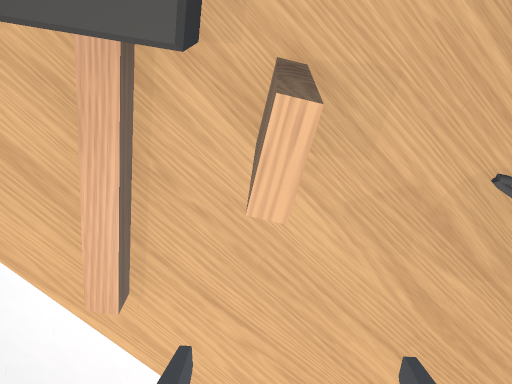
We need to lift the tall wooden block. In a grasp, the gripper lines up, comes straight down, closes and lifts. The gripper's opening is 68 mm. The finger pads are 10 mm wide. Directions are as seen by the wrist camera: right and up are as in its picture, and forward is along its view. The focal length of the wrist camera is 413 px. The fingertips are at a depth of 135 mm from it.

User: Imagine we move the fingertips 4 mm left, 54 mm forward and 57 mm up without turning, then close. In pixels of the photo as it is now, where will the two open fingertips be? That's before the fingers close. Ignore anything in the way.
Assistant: (201, 185) and (350, 190)

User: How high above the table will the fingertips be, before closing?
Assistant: 54 mm

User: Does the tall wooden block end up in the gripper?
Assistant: Yes.

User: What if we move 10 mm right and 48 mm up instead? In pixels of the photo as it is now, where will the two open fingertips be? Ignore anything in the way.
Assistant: (222, 211) and (431, 219)

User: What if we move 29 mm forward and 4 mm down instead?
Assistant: (203, 337) and (375, 345)

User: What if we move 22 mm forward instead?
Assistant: (201, 333) and (380, 341)

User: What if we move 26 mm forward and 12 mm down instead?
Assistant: (202, 360) and (377, 369)
